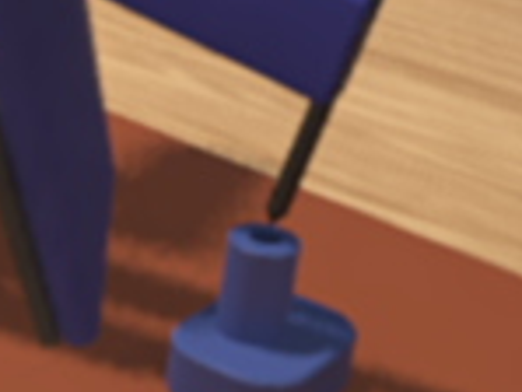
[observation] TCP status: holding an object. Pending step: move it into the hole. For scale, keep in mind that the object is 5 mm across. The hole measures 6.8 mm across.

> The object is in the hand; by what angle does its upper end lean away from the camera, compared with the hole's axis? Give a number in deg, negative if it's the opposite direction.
3
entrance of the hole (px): (265, 238)
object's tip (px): (271, 223)
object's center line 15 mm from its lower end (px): (299, 156)
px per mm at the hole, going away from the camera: 2.1
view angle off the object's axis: 70°
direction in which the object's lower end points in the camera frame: [-0.36, 0.79, 0.50]
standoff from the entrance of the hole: 2.2 mm
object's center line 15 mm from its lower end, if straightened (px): (282, 153)
